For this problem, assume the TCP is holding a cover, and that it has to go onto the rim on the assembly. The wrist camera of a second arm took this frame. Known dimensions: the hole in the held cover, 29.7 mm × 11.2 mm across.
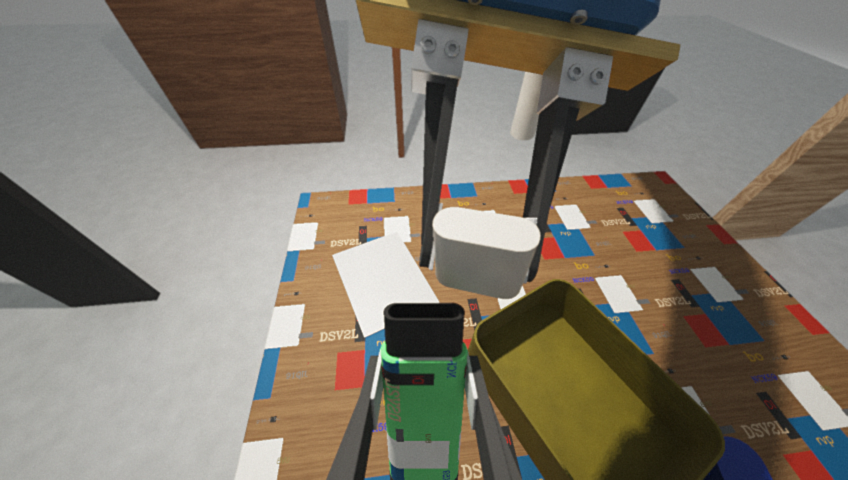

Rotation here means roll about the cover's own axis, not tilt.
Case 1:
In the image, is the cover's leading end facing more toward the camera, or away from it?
Away
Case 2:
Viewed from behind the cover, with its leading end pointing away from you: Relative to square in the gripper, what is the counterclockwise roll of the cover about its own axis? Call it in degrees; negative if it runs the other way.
-12
